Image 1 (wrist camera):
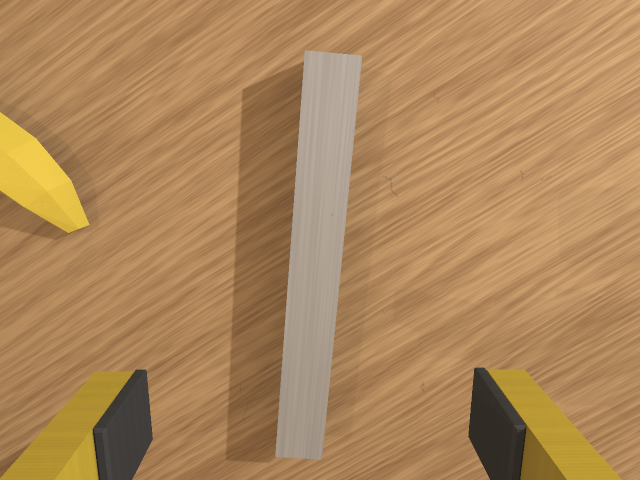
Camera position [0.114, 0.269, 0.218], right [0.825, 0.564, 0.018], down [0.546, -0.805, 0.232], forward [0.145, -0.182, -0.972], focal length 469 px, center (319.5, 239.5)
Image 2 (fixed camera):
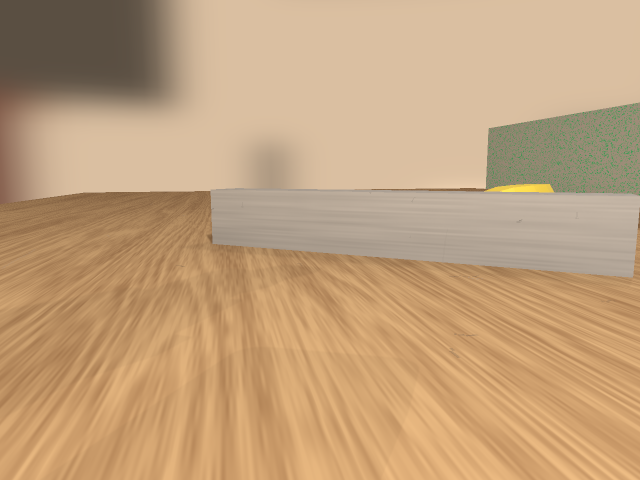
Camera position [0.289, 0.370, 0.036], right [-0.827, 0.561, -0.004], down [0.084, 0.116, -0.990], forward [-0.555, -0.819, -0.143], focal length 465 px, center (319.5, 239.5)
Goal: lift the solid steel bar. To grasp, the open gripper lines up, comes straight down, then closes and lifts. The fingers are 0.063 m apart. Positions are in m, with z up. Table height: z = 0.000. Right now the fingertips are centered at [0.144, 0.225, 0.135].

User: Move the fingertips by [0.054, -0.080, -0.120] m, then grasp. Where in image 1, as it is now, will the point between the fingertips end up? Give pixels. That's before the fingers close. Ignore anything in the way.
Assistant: [311, 438]

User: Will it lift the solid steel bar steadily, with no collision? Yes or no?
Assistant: No

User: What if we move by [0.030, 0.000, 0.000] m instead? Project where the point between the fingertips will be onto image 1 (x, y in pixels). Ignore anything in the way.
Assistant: [433, 476]

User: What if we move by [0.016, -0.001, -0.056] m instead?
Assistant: [349, 330]

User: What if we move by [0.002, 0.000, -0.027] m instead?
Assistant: [319, 347]

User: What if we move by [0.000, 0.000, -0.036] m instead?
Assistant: [311, 327]

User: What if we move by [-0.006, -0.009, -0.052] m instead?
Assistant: [278, 317]

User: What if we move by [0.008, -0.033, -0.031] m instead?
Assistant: [267, 442]

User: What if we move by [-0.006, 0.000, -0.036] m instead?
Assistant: [291, 315]
